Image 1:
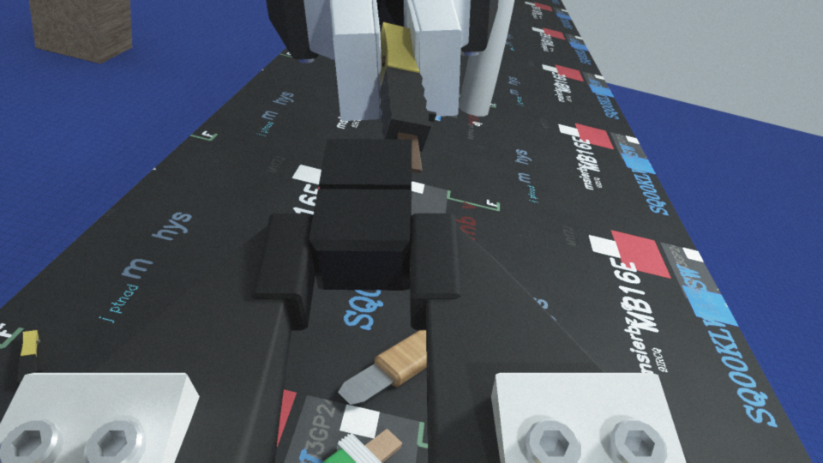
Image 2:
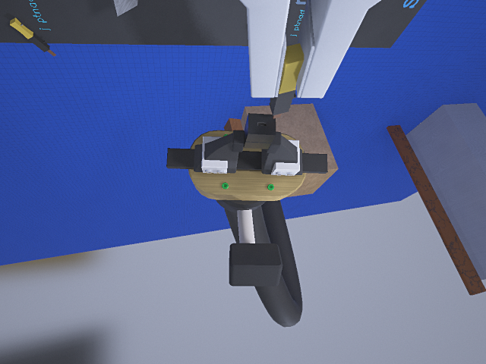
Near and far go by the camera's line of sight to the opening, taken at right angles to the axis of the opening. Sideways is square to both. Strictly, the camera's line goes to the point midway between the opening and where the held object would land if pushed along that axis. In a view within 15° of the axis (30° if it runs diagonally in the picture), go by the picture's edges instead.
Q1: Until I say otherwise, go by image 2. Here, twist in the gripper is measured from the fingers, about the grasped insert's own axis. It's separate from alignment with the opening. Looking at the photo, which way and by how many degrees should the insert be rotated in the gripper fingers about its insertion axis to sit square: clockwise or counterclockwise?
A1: clockwise, 16°

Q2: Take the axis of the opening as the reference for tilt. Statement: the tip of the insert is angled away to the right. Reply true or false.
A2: true

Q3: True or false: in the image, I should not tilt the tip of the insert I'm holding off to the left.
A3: False

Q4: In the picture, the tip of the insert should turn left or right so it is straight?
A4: left

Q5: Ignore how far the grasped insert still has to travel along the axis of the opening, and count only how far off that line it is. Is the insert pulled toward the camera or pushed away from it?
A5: pushed

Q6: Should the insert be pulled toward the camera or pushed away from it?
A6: pulled

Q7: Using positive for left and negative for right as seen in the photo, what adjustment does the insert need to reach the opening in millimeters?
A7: +5 mm

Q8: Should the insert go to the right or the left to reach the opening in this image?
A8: The left

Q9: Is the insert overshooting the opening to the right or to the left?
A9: right

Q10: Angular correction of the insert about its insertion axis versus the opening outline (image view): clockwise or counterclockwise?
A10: clockwise
